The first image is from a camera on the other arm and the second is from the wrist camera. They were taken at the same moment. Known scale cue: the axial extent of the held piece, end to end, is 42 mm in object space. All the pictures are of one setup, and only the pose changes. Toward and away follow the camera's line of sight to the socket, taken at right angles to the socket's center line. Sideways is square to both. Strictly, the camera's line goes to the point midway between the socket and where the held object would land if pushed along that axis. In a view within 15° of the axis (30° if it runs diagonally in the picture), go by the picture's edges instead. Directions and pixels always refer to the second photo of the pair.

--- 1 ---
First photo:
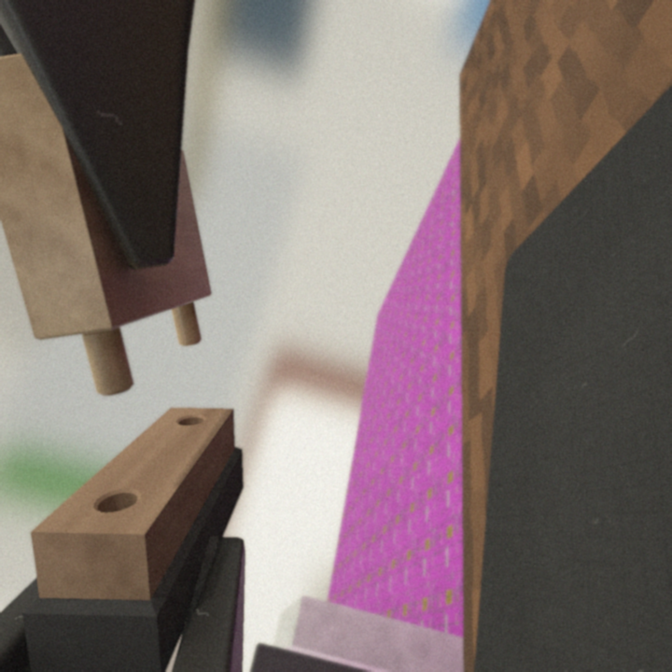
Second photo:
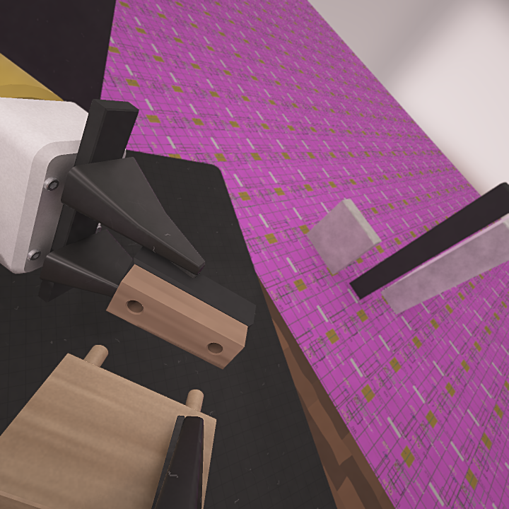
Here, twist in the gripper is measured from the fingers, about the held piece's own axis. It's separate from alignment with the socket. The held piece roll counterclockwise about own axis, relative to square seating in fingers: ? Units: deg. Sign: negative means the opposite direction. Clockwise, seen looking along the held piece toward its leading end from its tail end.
-31
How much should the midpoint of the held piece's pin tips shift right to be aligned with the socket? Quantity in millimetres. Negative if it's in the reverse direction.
2
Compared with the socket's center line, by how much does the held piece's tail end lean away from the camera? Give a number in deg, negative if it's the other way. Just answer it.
-9
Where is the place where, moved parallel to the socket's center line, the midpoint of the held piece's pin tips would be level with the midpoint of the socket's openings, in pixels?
[169, 329]
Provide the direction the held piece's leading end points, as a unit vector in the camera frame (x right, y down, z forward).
[0.02, -0.41, 0.91]

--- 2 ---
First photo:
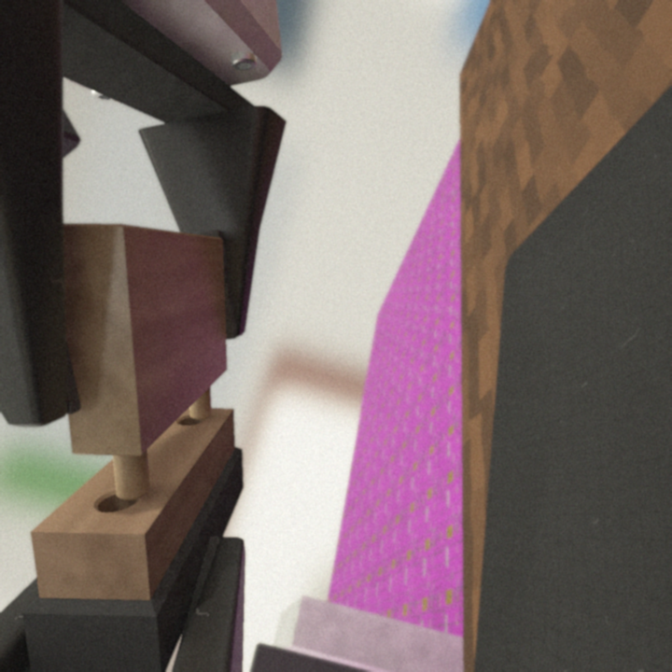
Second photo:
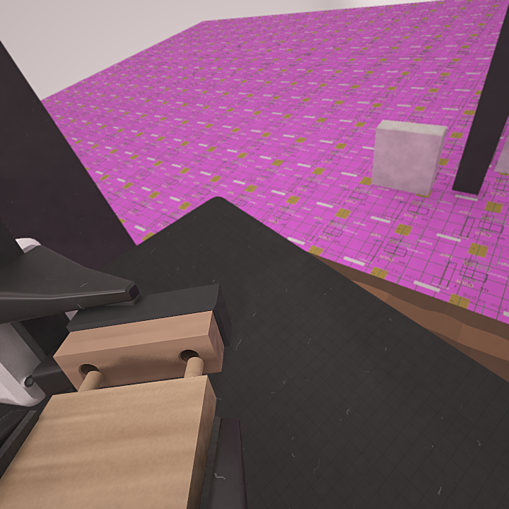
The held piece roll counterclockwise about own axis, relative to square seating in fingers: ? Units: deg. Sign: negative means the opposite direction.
12
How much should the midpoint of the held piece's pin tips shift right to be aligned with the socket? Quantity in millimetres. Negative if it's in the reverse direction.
-2
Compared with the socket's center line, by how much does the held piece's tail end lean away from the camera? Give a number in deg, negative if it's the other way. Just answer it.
0
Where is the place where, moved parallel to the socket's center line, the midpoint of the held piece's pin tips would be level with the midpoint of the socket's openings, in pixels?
[145, 367]
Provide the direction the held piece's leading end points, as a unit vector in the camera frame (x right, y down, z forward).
[0.00, -0.50, 0.87]

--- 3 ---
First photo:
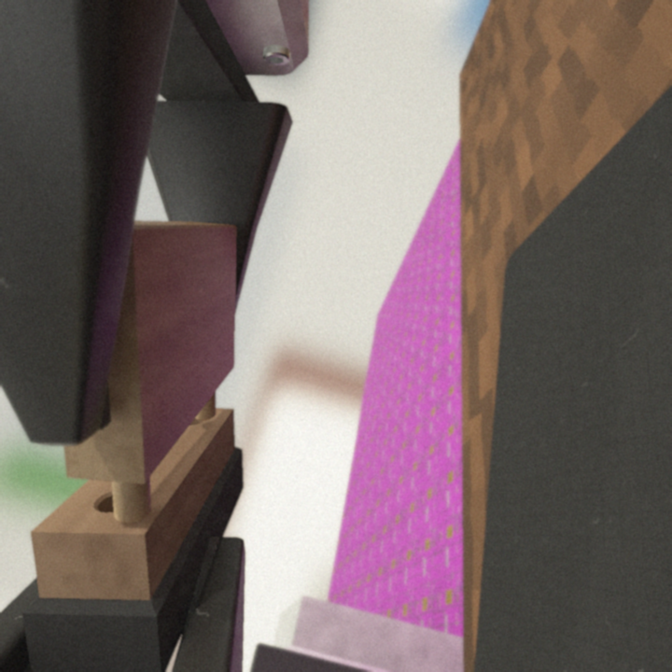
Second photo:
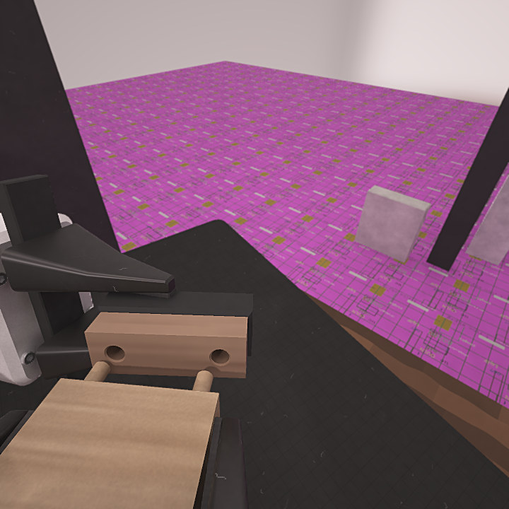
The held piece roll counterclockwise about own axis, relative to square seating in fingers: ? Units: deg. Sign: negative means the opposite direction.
0
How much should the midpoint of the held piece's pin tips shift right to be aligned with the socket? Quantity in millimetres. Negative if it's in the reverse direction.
2
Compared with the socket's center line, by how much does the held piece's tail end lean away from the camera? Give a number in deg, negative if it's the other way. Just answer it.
5
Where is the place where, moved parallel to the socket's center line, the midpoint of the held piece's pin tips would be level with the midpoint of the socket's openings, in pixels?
[155, 366]
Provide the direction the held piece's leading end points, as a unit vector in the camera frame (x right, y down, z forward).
[0.09, -0.46, 0.88]

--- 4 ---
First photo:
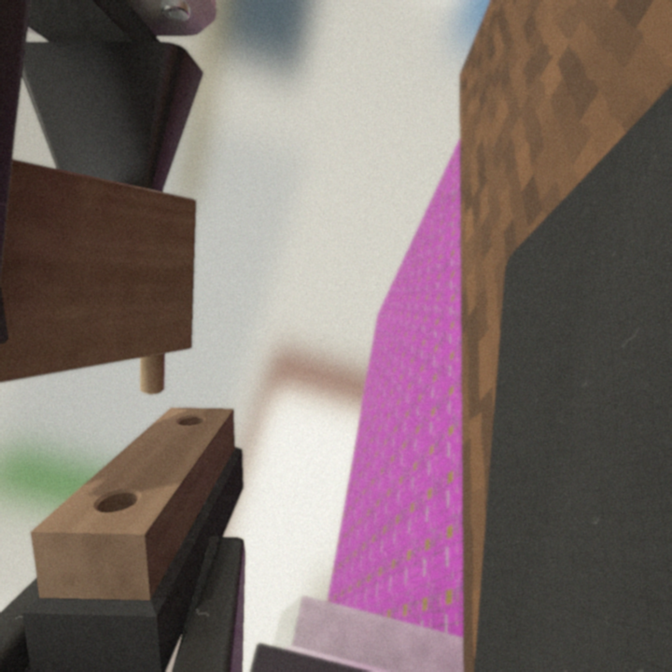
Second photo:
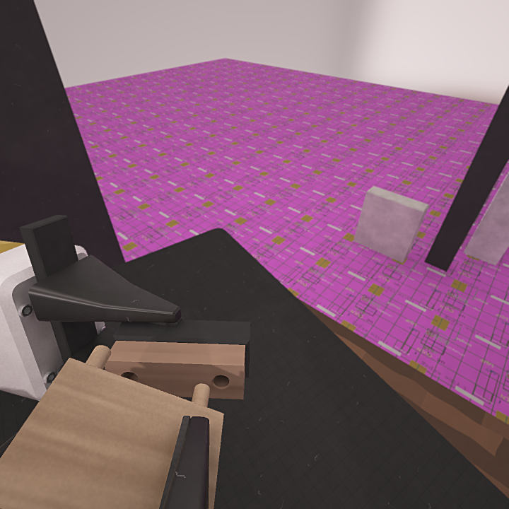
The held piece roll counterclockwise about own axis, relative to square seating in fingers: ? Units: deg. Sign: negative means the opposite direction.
-28
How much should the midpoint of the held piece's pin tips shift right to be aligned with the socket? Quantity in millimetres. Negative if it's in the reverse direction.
7
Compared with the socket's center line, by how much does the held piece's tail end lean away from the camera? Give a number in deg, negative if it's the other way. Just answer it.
4
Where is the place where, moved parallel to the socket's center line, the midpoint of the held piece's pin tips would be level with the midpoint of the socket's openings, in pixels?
[163, 349]
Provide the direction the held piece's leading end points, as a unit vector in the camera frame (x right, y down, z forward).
[0.01, -0.48, 0.88]

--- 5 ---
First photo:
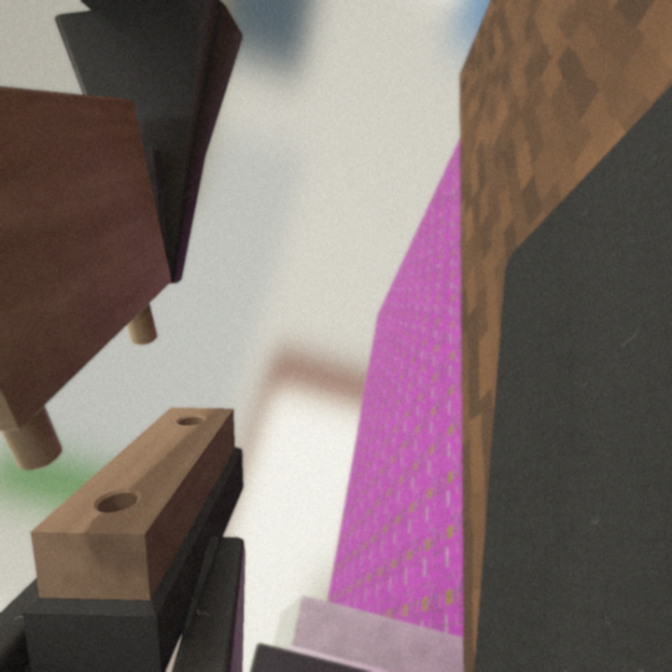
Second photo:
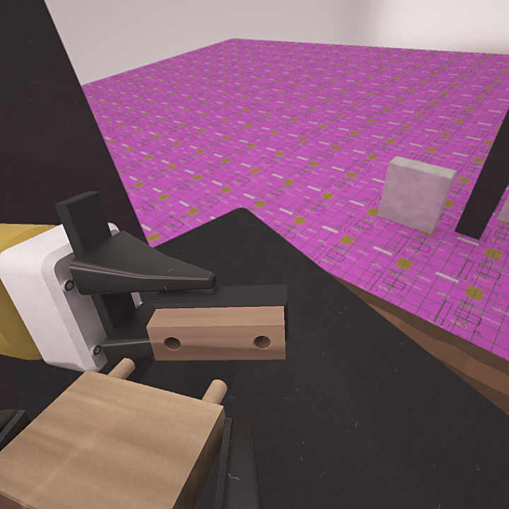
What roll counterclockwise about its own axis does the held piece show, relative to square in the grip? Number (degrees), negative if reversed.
6
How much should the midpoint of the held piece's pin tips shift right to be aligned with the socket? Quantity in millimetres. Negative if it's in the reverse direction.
11
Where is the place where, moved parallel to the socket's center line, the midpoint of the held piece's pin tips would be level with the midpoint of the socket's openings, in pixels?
[186, 336]
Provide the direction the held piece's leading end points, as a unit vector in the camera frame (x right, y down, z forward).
[0.33, -0.43, 0.84]

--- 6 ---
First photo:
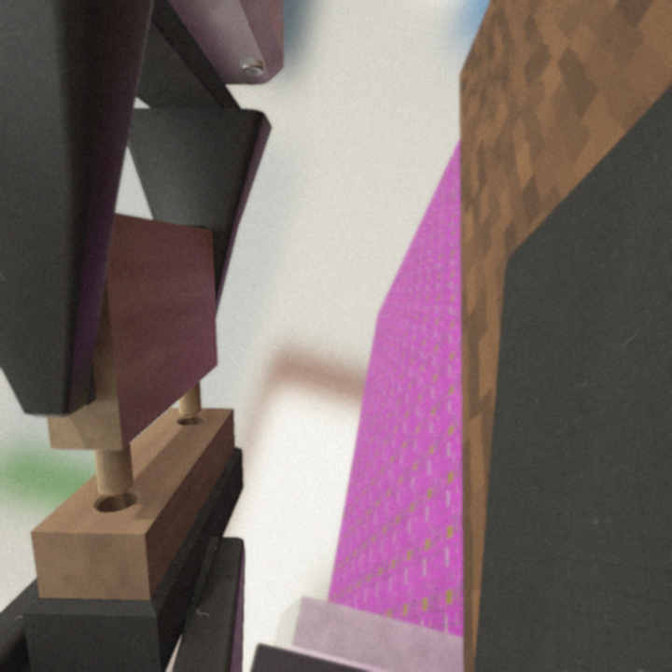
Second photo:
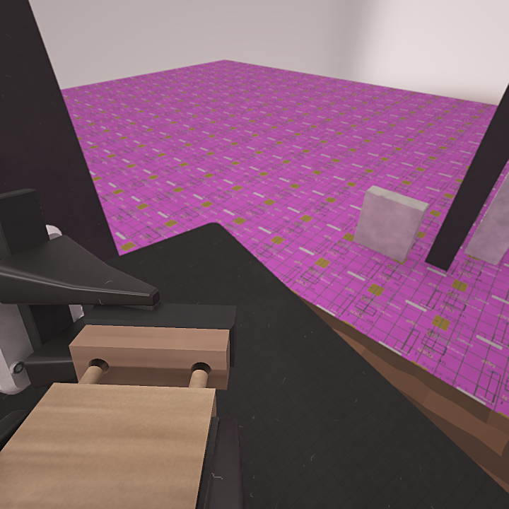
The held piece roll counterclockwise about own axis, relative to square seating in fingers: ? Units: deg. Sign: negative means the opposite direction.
0
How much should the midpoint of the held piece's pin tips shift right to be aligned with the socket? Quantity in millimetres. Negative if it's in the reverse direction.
0
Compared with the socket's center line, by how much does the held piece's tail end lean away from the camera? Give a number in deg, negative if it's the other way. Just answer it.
0
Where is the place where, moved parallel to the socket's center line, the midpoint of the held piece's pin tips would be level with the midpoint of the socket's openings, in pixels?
[150, 368]
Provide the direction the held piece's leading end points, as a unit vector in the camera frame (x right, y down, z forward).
[0.02, -0.41, 0.91]
